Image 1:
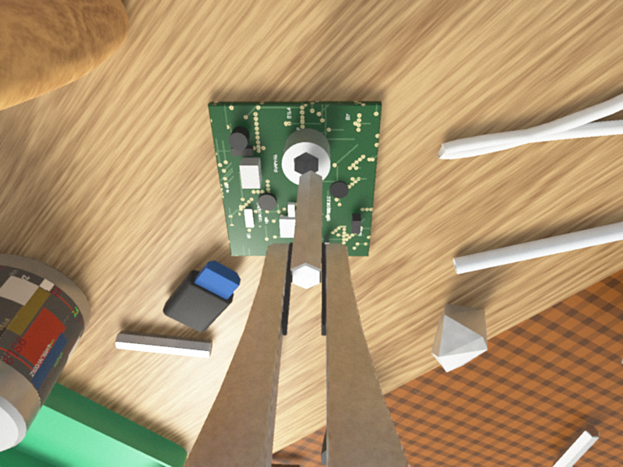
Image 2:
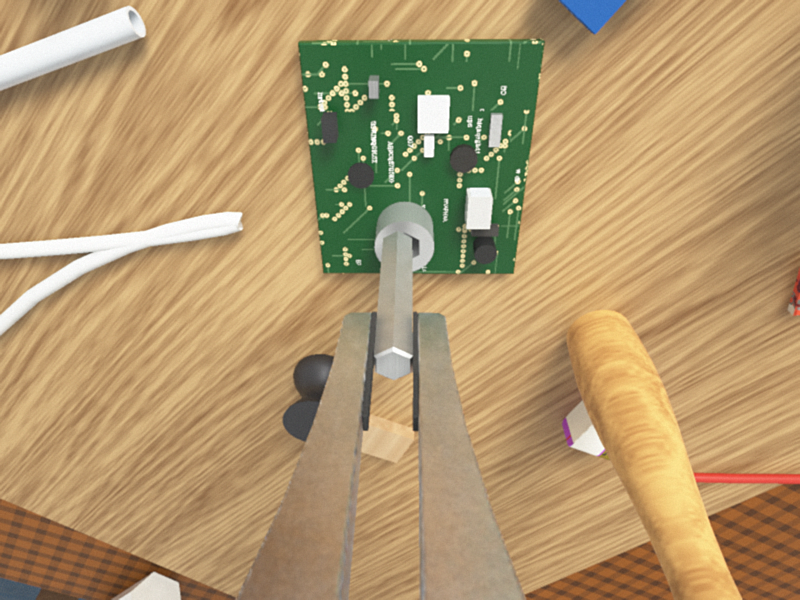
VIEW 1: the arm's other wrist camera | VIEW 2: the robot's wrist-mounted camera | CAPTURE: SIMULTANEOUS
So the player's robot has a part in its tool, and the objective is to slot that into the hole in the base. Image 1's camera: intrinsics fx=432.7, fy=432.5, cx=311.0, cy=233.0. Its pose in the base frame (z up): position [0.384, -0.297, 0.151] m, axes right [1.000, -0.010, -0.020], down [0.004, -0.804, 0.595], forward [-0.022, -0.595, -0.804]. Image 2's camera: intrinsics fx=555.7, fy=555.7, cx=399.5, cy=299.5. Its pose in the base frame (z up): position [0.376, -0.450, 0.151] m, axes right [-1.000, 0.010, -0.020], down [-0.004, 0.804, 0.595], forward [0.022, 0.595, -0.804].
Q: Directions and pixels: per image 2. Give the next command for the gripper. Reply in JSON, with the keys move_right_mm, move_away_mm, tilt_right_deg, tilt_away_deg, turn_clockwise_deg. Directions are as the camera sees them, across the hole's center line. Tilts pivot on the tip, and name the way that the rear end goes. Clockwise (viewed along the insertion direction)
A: {"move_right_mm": 1.9, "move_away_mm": 3.8, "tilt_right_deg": 0, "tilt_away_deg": 1, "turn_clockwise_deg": 0}
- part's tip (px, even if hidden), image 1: (310, 181)
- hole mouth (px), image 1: (306, 164)
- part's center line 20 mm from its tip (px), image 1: (309, 214)
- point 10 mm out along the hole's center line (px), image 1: (305, 178)
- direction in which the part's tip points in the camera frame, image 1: [0.03, -0.60, 0.80]
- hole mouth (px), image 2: (404, 247)
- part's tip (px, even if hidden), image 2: (397, 244)
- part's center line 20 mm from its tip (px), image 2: (396, 285)
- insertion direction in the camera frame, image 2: [0.02, -0.59, 0.80]
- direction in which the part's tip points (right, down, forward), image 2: [0.01, -0.59, 0.81]
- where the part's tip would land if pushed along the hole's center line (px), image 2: (398, 235)
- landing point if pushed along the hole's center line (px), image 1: (311, 174)
